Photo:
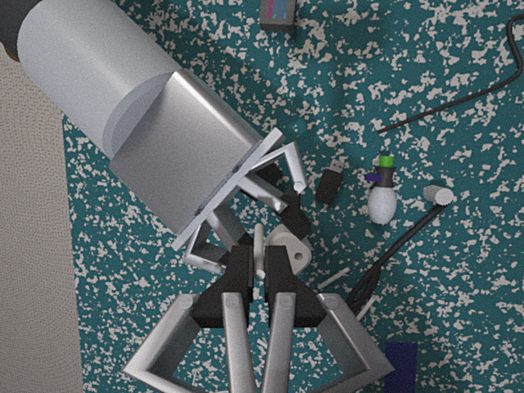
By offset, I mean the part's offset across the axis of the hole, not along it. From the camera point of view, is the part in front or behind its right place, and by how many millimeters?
In front, 15 mm

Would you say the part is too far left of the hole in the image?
Yes

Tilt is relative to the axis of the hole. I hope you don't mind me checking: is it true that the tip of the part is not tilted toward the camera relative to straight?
No

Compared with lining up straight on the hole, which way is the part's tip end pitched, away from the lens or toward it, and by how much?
Toward the lens, 6.5°

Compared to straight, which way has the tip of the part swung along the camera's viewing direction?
Toward the camera

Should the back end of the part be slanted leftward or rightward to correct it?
It should be slanted leftward.

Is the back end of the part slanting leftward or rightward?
It slants rightward.

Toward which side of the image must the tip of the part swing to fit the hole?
Right
